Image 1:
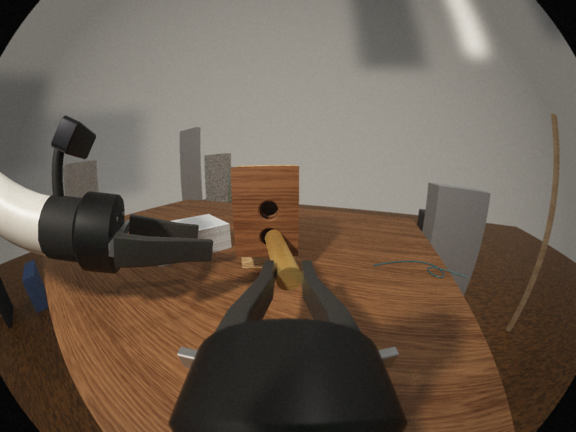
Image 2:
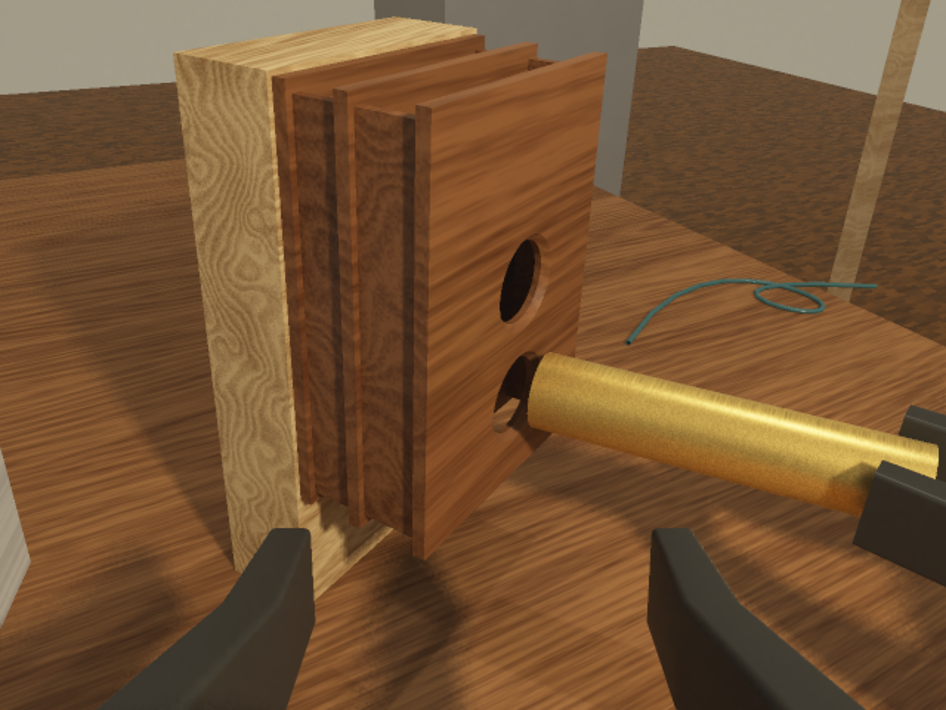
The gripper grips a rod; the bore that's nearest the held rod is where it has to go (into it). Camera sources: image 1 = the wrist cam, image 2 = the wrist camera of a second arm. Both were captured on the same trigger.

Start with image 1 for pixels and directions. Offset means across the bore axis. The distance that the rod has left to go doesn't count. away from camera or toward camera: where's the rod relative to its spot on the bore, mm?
toward camera, 1.7 mm

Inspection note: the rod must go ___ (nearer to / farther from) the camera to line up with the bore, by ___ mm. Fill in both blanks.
Farther from, 1.7 mm

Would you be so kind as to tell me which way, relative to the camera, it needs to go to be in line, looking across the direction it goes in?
Away from the camera

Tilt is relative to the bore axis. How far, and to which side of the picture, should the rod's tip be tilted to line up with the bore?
7.5° to the right

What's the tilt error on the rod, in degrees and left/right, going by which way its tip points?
7.5° left

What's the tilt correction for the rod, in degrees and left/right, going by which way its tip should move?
7.5° right

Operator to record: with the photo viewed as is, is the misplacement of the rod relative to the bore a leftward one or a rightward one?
Rightward

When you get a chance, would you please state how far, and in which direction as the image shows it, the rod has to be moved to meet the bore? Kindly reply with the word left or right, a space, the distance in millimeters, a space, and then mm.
left 5.3 mm

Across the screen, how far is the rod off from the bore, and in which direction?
5.3 mm to the right
